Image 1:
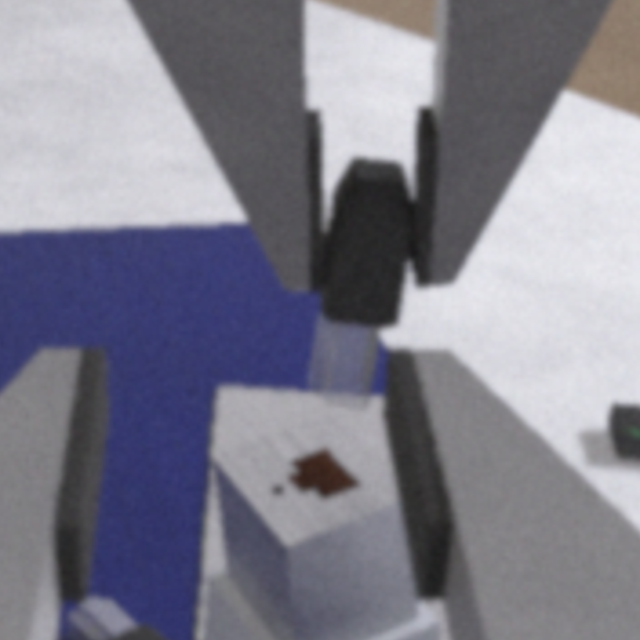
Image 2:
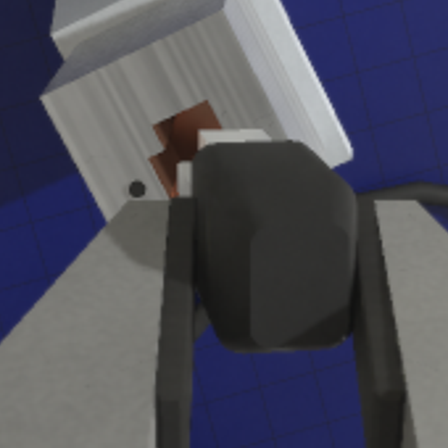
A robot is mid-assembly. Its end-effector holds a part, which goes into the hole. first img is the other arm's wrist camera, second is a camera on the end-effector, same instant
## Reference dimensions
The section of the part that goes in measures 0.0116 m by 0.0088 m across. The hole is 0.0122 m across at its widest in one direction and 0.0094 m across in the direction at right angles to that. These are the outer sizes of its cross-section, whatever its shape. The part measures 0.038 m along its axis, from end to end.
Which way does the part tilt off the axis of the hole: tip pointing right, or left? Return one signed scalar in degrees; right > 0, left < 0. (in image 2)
-10
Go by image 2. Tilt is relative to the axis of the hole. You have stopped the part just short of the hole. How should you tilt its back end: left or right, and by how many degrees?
Left, 10°
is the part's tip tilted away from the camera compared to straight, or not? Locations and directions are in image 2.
yes
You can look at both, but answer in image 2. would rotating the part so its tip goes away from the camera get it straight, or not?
no
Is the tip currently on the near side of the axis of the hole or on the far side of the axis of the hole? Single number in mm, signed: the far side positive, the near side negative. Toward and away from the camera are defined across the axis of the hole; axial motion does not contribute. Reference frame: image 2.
-2.6
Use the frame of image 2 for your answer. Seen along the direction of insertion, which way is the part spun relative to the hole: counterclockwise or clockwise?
It's spun clockwise.
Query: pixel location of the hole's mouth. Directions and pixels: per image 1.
(324, 473)
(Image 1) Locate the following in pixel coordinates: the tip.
(343, 391)
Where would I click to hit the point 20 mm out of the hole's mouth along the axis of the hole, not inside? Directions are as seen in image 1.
(317, 372)
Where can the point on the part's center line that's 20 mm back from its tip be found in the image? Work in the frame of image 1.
(362, 277)
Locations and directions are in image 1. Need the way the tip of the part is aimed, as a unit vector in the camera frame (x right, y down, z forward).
[-0.10, 0.91, 0.39]
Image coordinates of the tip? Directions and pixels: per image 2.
(230, 183)
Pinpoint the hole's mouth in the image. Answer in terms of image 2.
(203, 158)
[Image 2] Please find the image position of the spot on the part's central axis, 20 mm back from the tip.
(262, 230)
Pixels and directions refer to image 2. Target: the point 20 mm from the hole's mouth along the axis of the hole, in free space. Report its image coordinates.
(189, 216)
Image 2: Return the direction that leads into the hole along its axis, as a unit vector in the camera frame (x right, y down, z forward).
[0.05, -0.26, 0.96]
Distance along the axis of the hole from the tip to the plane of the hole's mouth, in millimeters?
14.7 mm
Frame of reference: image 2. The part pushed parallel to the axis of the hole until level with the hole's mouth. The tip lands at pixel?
(236, 143)
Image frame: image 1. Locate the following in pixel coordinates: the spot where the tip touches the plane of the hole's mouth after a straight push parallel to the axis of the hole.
(347, 464)
